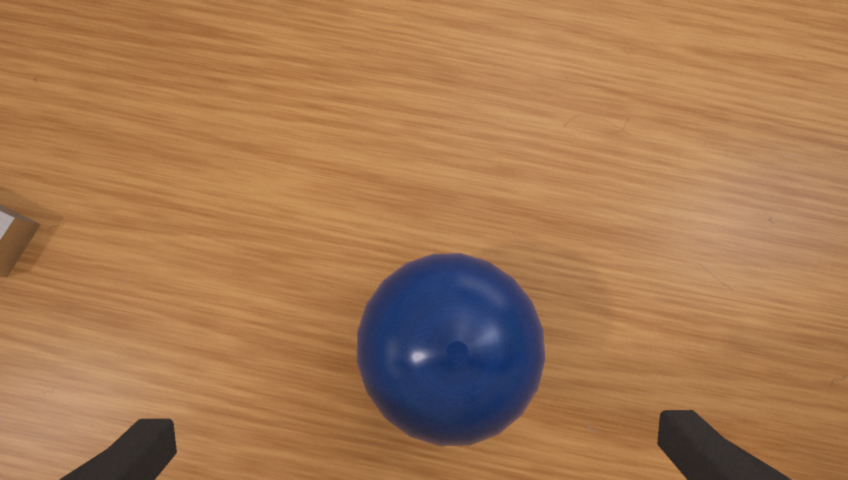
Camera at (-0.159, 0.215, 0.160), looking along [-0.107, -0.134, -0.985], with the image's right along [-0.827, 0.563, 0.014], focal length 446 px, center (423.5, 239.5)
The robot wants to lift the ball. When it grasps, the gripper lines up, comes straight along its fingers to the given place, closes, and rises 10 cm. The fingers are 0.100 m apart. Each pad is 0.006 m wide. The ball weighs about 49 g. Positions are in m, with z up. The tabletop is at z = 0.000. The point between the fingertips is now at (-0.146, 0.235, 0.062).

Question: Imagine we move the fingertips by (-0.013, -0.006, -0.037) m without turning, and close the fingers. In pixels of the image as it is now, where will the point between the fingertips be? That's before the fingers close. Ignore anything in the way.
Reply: (443, 355)

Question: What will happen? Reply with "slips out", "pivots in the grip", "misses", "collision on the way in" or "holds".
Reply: holds

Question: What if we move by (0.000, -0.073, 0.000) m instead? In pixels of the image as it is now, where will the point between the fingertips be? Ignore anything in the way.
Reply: (240, 154)

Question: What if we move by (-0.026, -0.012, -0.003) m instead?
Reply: (484, 314)

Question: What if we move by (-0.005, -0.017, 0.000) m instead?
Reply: (392, 348)
